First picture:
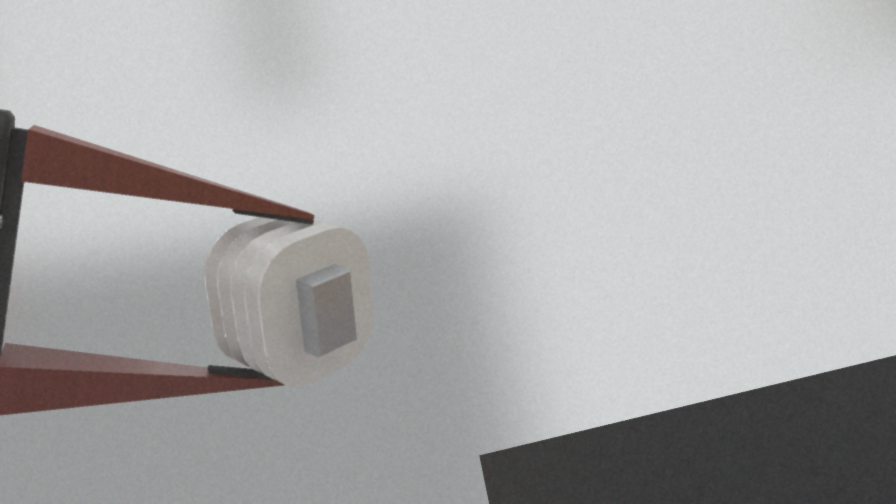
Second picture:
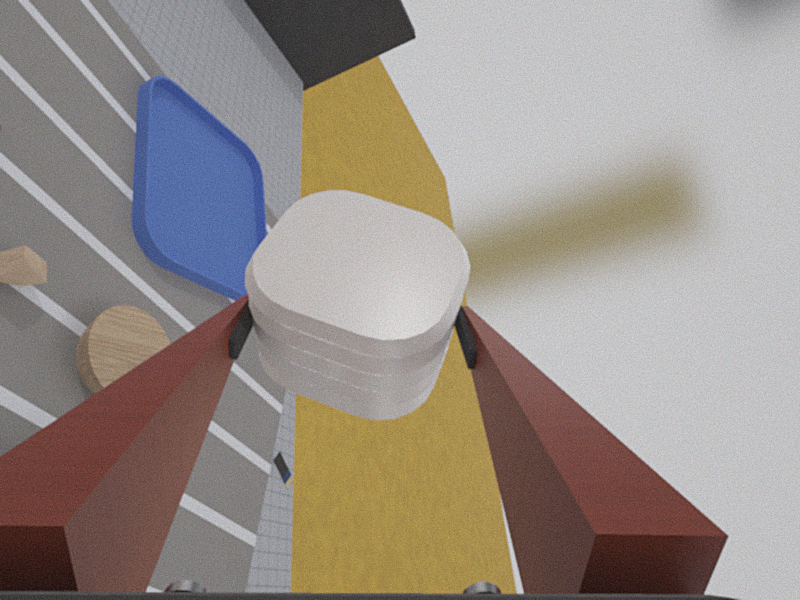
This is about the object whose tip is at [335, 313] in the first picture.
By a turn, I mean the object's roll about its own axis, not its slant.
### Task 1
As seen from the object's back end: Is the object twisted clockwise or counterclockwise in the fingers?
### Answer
Clockwise

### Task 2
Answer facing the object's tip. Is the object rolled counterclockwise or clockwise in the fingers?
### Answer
Counterclockwise
